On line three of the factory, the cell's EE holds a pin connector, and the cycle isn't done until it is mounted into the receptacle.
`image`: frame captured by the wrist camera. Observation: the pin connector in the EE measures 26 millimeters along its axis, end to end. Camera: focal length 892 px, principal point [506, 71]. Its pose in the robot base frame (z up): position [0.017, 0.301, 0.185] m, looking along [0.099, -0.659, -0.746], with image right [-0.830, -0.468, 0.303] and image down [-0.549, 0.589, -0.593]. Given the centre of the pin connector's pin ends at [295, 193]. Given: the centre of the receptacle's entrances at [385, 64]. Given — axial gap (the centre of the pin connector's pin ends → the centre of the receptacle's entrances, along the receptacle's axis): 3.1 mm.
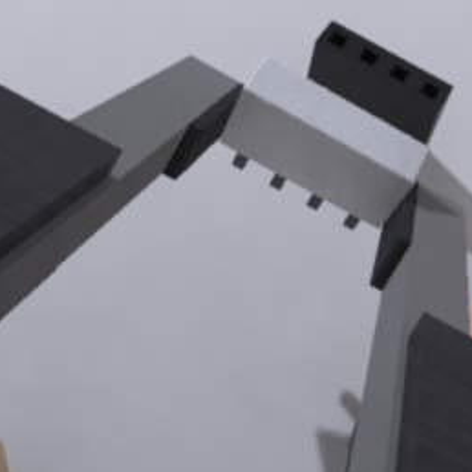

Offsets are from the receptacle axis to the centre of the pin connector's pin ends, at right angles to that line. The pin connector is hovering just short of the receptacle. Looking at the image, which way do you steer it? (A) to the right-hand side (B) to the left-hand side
A
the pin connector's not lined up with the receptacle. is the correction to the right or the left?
to the right
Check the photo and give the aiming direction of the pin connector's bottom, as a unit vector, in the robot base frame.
[0.12, 0.11, -0.99]
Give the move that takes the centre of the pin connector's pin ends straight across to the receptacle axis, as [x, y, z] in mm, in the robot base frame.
[5.7, -40.6, 0.0]
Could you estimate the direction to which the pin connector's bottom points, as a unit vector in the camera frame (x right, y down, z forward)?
[-0.45, 0.58, 0.67]
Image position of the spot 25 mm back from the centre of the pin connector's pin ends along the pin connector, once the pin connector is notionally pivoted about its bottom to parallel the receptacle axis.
[313, 122]
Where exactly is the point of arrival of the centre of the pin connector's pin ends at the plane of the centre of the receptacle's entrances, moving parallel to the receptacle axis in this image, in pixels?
[293, 201]
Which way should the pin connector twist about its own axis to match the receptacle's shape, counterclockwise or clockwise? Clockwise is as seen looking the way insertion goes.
clockwise
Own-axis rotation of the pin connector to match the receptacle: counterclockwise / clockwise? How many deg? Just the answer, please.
clockwise, 5°
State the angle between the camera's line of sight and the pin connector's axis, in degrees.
34°
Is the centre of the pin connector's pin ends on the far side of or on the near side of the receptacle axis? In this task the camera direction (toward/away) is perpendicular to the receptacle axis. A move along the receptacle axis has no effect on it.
near side
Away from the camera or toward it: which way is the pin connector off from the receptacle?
toward
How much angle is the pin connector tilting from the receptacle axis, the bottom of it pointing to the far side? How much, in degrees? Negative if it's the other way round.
-3
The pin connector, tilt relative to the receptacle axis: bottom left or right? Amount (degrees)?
left, 9°
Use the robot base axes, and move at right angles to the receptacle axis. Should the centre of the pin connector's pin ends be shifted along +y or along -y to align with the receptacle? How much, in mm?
-y, 40.6 mm
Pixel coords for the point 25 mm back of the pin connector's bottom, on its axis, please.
[337, 123]
